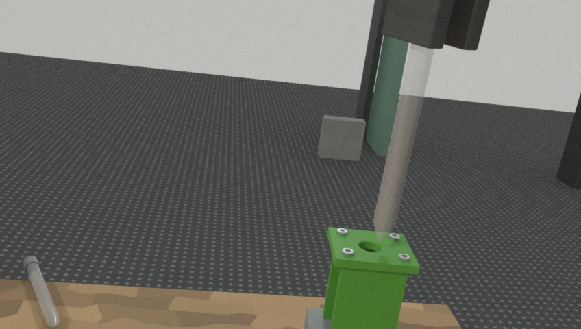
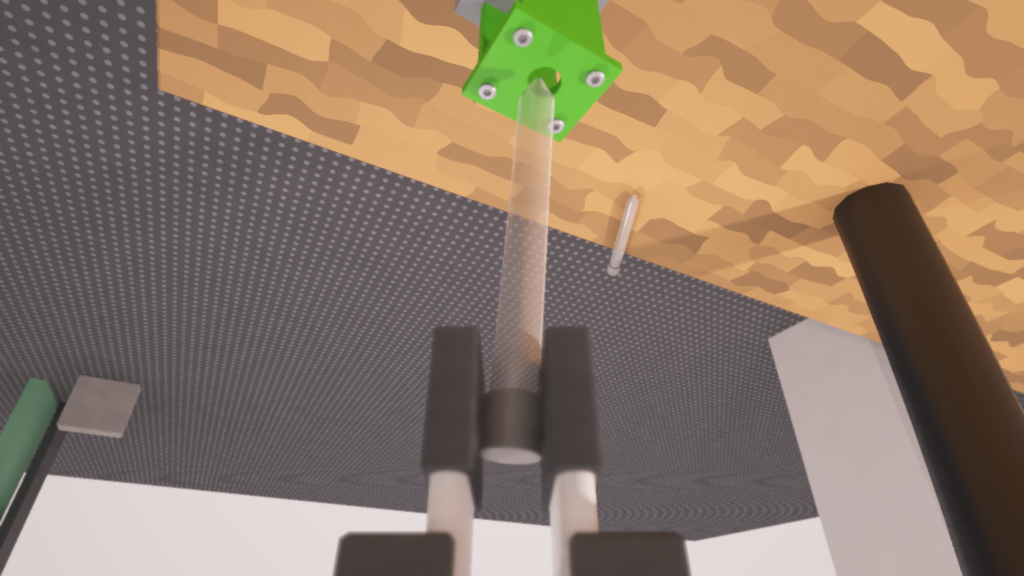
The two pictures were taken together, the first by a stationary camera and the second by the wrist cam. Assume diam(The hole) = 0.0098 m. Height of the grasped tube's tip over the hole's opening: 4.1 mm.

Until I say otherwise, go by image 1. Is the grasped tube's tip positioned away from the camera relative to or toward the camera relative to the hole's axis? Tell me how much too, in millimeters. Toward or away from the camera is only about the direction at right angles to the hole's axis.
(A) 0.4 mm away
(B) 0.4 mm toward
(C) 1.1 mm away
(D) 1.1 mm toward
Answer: D
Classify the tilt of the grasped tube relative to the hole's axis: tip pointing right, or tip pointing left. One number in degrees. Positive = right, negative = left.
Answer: -1
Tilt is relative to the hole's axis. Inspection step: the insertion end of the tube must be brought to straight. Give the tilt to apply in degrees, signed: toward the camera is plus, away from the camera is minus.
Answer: -5°
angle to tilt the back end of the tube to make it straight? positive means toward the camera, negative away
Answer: +5°
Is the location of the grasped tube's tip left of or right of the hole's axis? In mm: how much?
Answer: right, 3.8 mm
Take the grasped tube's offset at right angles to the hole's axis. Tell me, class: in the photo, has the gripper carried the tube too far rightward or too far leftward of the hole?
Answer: It has carried it too far rightward.
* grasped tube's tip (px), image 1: (380, 240)
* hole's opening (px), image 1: (370, 246)
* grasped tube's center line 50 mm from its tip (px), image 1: (405, 126)
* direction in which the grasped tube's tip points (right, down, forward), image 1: [-0.16, 0.95, 0.25]
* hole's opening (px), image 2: (544, 82)
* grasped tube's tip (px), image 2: (538, 81)
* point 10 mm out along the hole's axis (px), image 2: (545, 105)
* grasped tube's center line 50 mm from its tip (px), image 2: (527, 225)
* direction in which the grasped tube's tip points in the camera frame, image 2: [0.08, -0.85, 0.52]
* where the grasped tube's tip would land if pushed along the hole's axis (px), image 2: (537, 72)
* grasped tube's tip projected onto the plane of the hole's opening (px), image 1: (378, 249)
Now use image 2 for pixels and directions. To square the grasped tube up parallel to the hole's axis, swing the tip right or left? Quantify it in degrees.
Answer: left, 4°
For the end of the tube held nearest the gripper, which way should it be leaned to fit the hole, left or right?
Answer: right
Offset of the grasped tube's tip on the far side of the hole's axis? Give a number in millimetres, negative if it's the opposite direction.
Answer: -3.6
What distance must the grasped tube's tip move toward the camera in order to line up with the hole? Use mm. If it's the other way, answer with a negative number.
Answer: -3.6
